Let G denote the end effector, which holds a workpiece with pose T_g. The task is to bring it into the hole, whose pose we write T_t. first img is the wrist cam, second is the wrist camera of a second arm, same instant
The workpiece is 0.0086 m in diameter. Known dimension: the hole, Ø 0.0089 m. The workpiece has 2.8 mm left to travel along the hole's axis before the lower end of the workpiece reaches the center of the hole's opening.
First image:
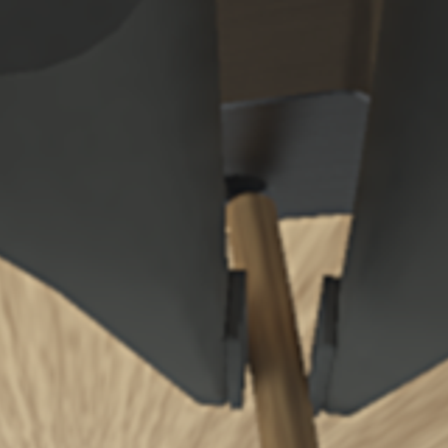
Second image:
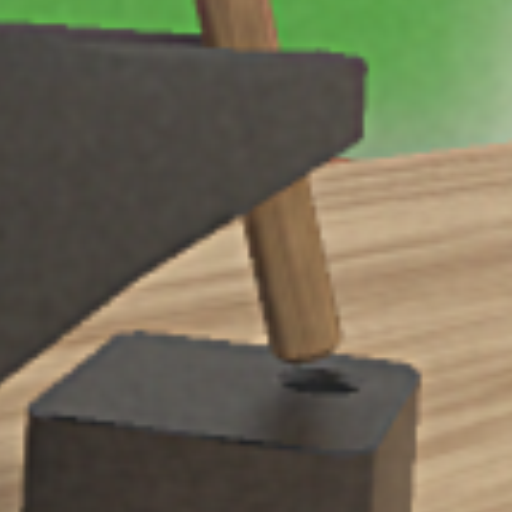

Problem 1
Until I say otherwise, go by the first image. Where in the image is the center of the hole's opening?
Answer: (241, 189)

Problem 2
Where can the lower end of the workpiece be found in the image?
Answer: (249, 203)

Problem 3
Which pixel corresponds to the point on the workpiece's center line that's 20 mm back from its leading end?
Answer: (266, 304)

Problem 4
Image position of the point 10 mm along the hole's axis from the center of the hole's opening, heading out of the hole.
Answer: (236, 242)

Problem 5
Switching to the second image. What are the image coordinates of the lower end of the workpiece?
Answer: (309, 355)

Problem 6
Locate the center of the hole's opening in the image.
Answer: (320, 381)

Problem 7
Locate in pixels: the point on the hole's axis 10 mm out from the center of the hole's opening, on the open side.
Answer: (326, 296)

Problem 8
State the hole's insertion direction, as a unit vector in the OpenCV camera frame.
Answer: [-0.06, 1.00, 0.04]

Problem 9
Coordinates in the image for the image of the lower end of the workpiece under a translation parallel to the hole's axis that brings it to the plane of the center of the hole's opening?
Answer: (307, 379)

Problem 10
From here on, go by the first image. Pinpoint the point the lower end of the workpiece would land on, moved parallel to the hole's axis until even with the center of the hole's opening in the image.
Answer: (250, 188)

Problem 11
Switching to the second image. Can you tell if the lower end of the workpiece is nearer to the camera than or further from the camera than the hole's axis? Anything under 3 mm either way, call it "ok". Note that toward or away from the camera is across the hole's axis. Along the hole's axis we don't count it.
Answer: ok

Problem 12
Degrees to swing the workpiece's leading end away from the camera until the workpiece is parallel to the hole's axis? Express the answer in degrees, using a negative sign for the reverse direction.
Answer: -3

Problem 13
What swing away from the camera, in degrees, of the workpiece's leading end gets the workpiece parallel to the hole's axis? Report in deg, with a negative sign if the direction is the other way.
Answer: -3
